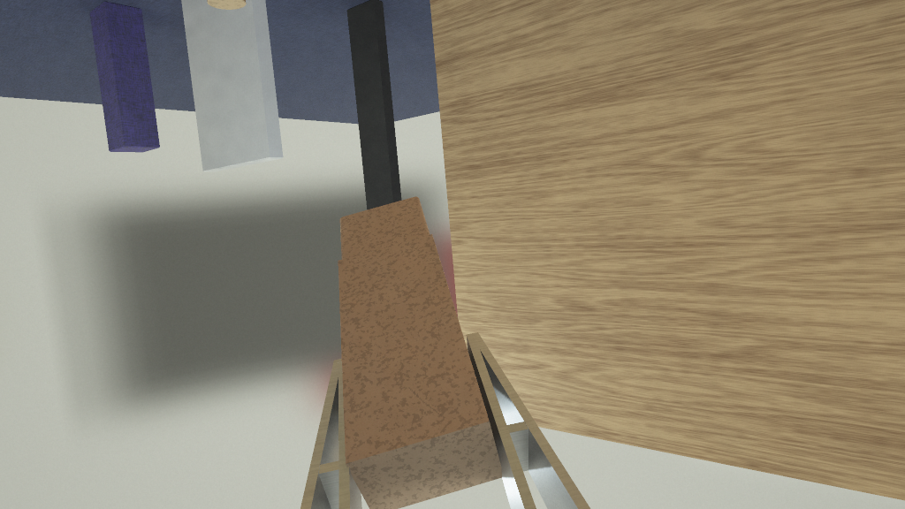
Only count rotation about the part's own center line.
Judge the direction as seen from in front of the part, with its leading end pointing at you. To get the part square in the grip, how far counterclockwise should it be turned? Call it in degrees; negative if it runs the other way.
7.0
